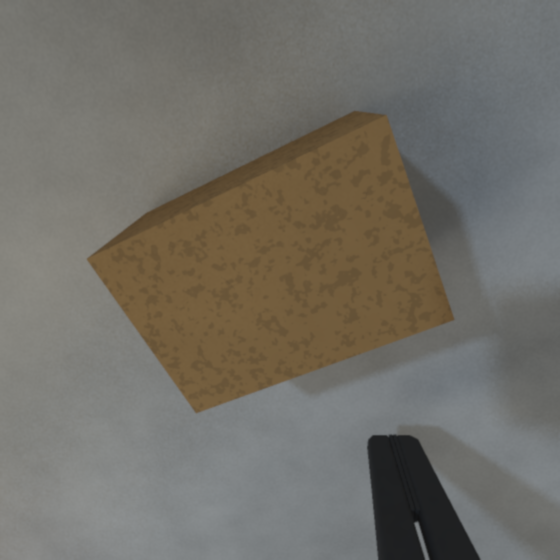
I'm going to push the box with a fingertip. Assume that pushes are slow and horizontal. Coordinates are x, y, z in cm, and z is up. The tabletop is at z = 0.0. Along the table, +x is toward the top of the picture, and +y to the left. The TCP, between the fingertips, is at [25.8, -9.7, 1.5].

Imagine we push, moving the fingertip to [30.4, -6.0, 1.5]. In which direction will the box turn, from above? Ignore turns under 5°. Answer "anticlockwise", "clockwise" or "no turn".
clockwise

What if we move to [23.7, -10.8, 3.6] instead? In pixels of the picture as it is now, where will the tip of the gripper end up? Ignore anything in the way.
[438, 554]
